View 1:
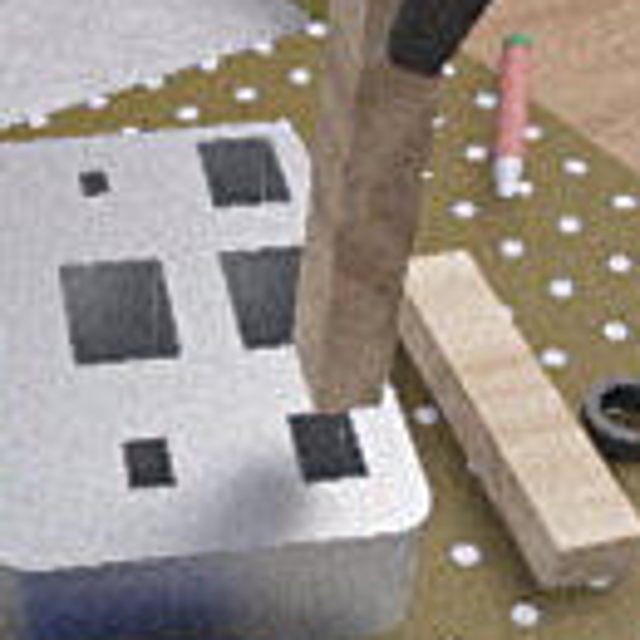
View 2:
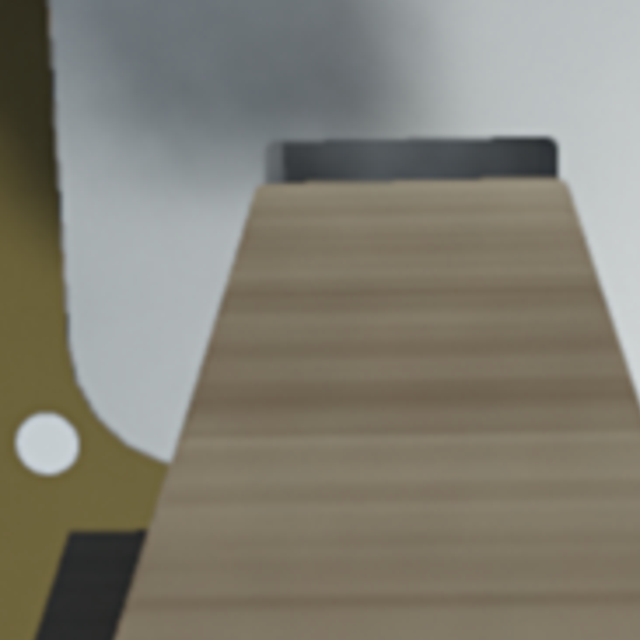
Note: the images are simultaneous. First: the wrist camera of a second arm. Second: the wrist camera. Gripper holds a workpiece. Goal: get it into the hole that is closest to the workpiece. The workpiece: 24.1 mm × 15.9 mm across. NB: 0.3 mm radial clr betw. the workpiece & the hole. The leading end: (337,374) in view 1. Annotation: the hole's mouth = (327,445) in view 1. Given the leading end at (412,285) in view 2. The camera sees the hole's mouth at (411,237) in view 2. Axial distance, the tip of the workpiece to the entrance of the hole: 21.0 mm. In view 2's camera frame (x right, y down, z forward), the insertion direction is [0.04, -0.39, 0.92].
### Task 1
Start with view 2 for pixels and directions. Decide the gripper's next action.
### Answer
It's lined up and straight, so slide it straight in.
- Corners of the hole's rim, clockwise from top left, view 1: (283,413), (349,406), (373,478), (304,485)
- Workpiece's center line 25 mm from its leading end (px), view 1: (350,279)
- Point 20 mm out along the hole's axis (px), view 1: (336,378)
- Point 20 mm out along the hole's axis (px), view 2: (412,284)
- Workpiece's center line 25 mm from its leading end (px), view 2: (412,358)
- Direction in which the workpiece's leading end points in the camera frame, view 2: [0.04, -0.39, 0.92]
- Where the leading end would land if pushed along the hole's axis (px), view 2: (411,236)
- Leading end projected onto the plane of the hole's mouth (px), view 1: (327,445)
